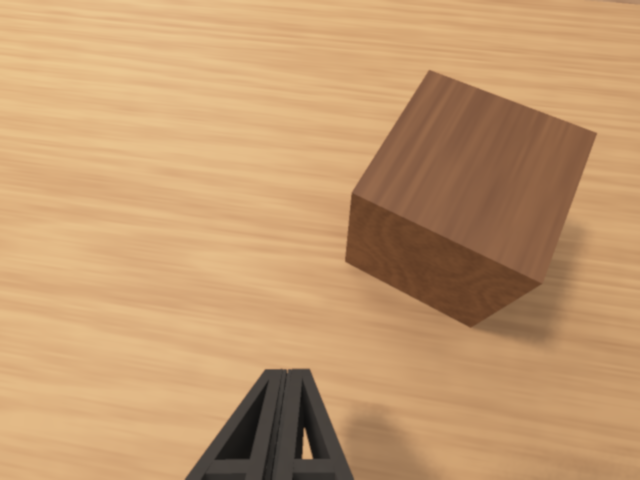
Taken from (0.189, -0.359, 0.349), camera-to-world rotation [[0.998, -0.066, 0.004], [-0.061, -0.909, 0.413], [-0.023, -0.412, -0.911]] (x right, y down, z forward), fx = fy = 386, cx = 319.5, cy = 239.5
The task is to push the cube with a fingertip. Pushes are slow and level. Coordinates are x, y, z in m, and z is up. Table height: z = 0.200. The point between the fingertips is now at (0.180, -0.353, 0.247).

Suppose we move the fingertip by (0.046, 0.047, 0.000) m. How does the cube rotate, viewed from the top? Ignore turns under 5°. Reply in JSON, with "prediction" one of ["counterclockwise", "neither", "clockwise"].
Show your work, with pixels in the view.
The push goes from (288, 392) to (438, 211).
In the view, it goes mostly up.
The center of mass is at (451, 207). Projected to the push's height, it's at (469, 175).
The push's line passes through the center of mass.
Pushing up, through the center of mass, slides it with almost no turn.
Answer: {"prediction": "neither"}
